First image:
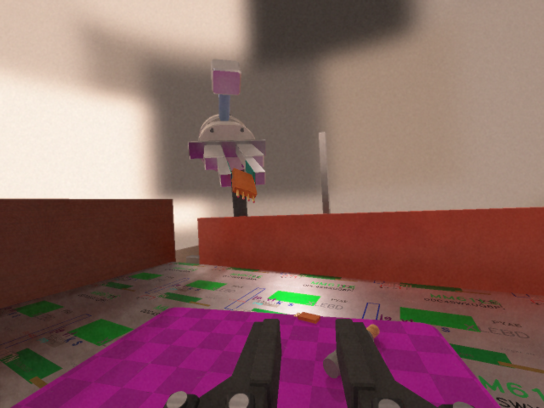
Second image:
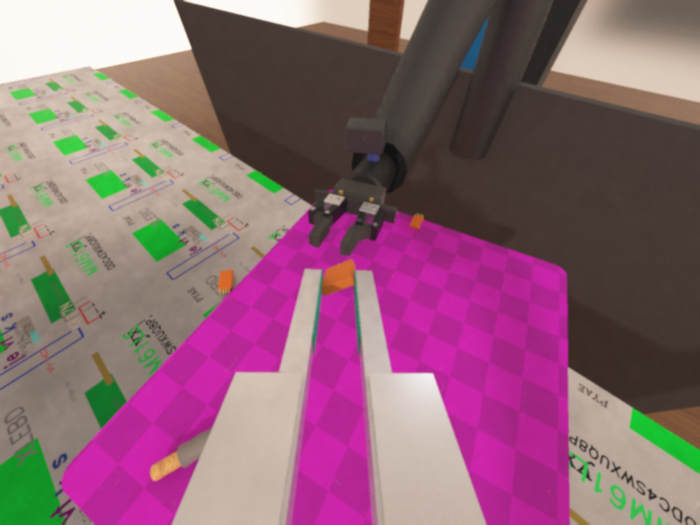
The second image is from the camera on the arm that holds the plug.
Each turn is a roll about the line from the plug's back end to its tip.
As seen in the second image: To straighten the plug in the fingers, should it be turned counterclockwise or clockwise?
Clockwise
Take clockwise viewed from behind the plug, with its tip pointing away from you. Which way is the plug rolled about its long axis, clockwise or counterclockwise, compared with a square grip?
Counterclockwise
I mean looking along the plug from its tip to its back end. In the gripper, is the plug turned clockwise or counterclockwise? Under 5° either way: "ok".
Clockwise
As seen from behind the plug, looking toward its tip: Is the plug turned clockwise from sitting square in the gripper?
No
